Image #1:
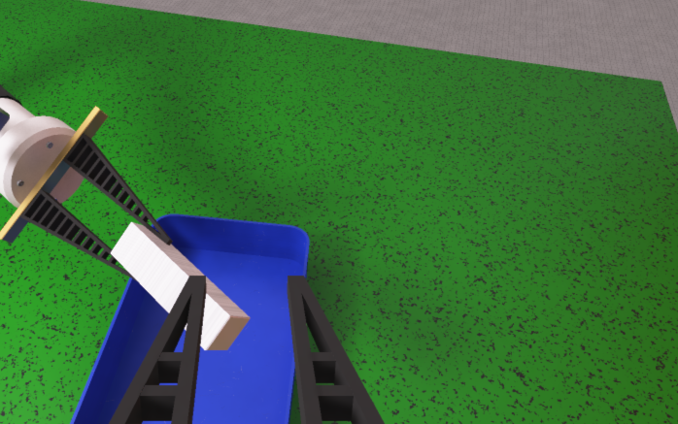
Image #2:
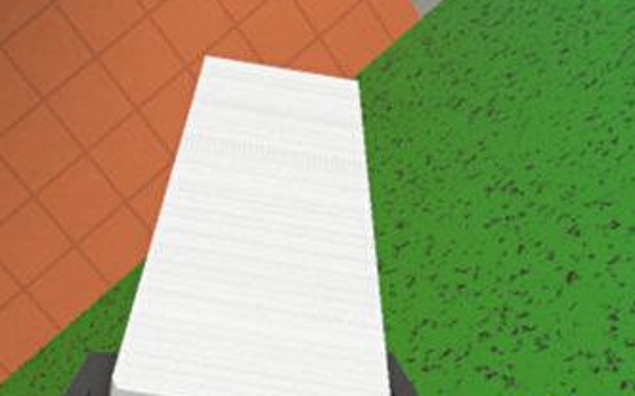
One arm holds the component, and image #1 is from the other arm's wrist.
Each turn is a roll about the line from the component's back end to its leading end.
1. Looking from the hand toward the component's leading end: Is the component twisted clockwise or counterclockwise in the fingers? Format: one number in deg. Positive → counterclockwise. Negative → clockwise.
-9
